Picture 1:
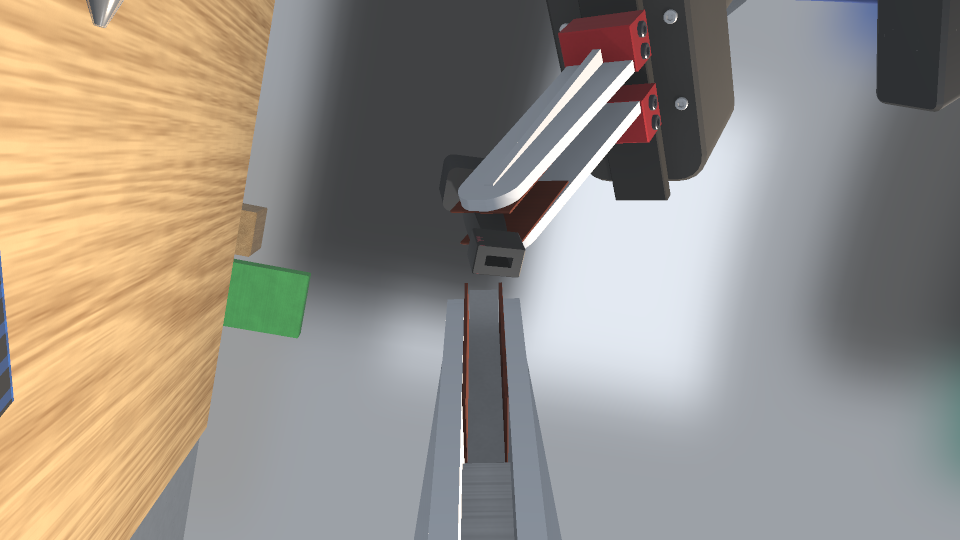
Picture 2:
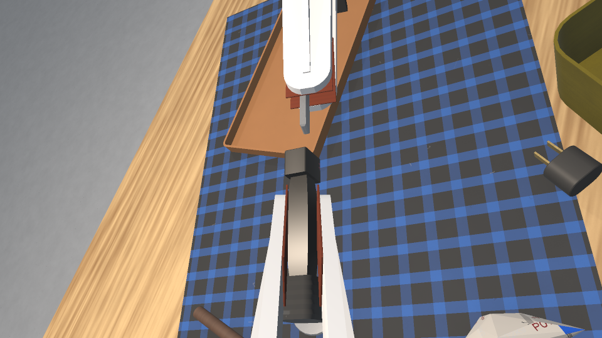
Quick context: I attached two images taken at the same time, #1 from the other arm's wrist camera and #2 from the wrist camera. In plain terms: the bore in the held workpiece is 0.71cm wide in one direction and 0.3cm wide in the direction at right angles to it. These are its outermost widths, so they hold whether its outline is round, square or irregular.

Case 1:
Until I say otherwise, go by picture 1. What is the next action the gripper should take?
Tilt the held workpiece's tail end 8.3° right, pivoting on its leading end. Turn it 11.8° clockwise, as seen from its tail end. Move the held workpiece 4.1 mm left. Then slide it straight on.
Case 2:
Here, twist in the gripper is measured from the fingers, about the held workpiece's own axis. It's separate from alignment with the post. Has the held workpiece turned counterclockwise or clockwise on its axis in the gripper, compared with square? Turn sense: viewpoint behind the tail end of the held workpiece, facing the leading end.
counterclockwise
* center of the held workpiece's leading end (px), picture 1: [498, 261]
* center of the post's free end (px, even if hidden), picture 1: [483, 292]
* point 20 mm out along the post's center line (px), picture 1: [482, 251]
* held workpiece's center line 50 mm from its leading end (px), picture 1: [471, 186]
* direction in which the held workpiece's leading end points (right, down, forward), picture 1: [0.15, 0.49, -0.86]
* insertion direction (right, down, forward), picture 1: [0.01, 0.52, -0.85]
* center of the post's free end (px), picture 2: [304, 130]
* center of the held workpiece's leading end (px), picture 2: [302, 154]
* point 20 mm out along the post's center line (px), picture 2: [304, 174]
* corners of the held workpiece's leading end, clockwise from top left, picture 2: [284, 150], [305, 146], [320, 159], [299, 163]
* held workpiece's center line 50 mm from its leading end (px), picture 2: [302, 294]
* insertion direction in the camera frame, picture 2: [0.00, -0.86, 0.51]
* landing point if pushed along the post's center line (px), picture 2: [302, 124]
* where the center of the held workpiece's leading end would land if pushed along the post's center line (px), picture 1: [500, 291]
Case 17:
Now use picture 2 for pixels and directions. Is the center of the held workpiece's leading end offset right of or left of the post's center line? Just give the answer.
left
